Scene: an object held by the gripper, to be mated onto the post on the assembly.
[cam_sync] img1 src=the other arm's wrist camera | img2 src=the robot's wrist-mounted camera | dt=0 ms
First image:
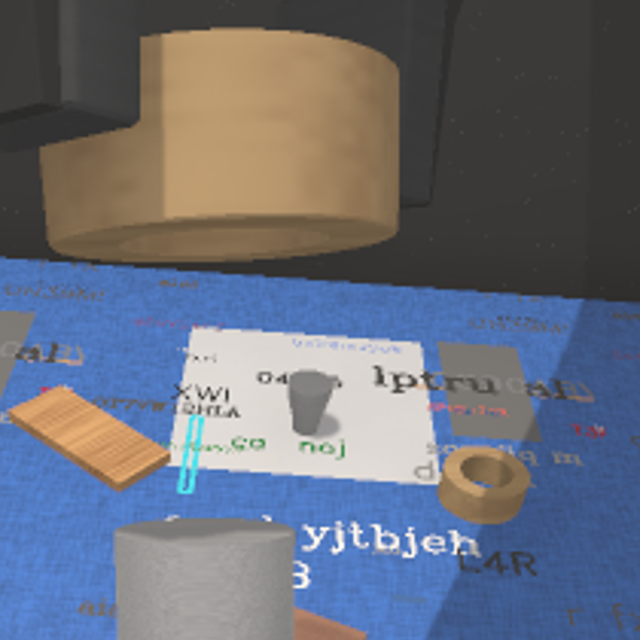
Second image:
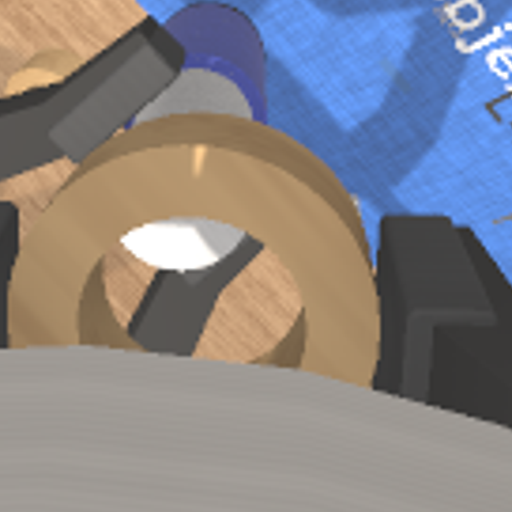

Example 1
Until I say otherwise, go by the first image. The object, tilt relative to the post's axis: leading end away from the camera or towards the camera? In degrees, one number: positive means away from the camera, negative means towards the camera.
2

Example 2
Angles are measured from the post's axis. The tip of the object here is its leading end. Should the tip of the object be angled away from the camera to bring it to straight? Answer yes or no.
no

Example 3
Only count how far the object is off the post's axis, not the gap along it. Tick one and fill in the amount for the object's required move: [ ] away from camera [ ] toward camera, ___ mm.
Toward camera, 5 mm

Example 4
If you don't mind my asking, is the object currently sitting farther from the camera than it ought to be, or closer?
farther

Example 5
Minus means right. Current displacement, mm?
-3 mm
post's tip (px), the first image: [204, 530]
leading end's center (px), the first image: [223, 243]
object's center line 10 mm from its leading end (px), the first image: [219, 154]
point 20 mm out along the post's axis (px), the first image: [202, 369]
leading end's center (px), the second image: [204, 275]
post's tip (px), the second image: [179, 200]
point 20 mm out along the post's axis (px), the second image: [170, 244]
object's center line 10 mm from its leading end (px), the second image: [196, 305]
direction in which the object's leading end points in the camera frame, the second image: [0.07, -0.22, 0.97]
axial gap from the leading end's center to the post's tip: 35 mm
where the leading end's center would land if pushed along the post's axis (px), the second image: [213, 192]
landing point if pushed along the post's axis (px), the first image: [225, 524]

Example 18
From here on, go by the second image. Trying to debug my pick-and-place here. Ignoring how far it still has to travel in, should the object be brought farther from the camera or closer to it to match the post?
Farther

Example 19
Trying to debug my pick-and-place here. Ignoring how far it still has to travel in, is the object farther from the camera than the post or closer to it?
Closer
